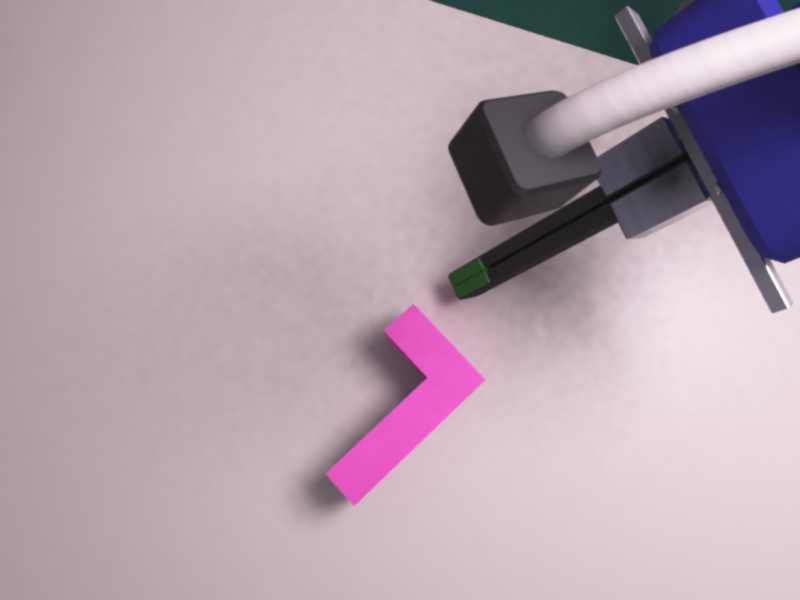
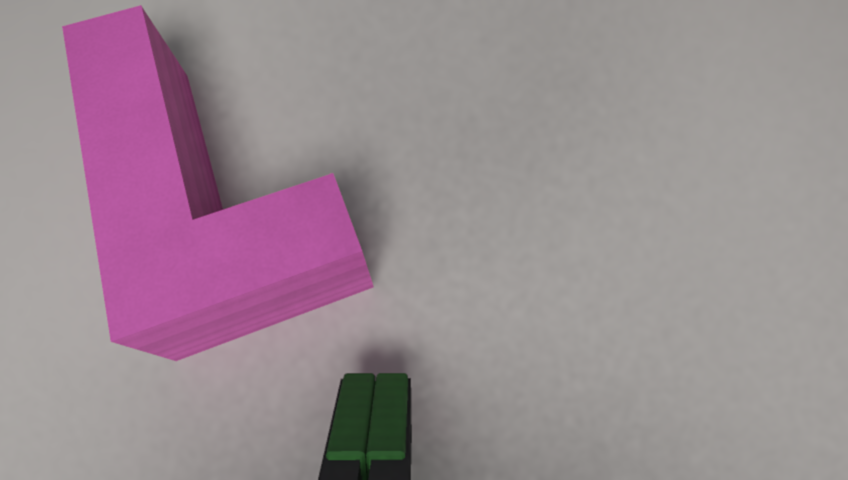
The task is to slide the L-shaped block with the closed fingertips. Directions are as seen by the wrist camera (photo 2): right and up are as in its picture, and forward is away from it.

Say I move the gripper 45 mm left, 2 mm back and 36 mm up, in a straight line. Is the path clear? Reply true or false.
false

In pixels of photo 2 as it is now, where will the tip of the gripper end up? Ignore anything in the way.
(170, 248)
